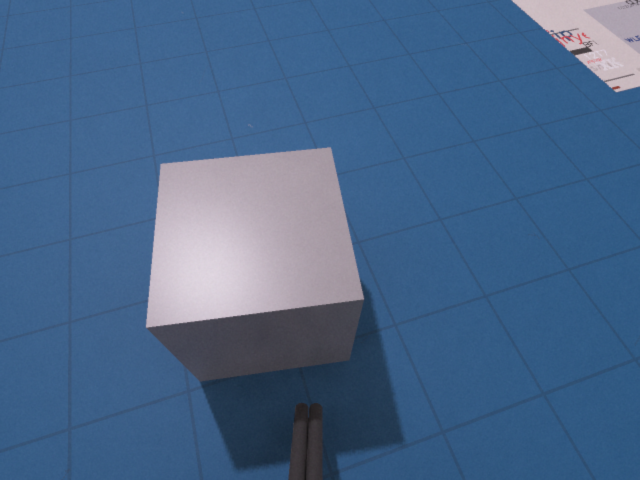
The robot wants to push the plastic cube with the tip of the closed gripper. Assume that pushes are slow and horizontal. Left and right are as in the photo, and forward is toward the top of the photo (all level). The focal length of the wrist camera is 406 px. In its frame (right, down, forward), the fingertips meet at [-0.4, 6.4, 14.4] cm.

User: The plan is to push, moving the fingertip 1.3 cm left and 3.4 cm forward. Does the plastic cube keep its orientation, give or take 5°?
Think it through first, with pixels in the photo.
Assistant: The push goes from [308, 419] to [278, 326].
In the photo, it goes mostly up.
The center of mass is at [262, 269]. Projected to the push's height, it's at [268, 296].
The push's line passes through the center of mass.
Pushing up, through the center of mass, slides it with almost no turn.
Answer: Yes
